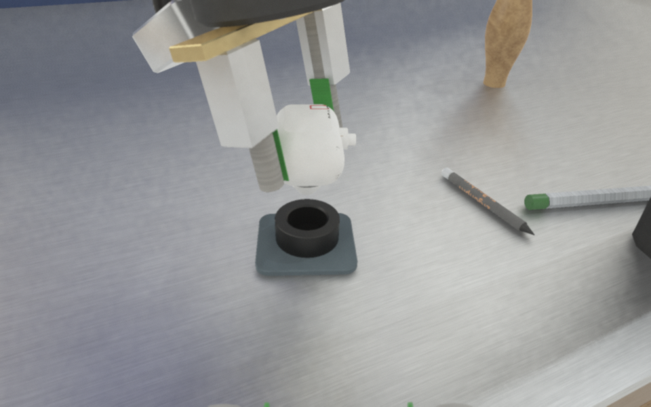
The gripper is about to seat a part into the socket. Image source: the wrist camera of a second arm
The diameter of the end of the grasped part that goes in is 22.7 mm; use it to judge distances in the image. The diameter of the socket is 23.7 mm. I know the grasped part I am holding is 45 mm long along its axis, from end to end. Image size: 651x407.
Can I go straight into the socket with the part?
Yes. It's lined up and straight, so guide it straight in.

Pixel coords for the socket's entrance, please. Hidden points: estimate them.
(307, 217)

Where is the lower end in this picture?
(306, 190)

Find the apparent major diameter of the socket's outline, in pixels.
40 px

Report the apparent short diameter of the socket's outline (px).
24 px

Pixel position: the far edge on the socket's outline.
(307, 205)

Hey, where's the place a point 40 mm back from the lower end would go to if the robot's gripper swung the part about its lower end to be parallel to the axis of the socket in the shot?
(307, 126)

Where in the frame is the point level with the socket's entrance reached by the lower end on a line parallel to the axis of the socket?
(306, 216)

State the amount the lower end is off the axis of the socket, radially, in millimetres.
0.4 mm
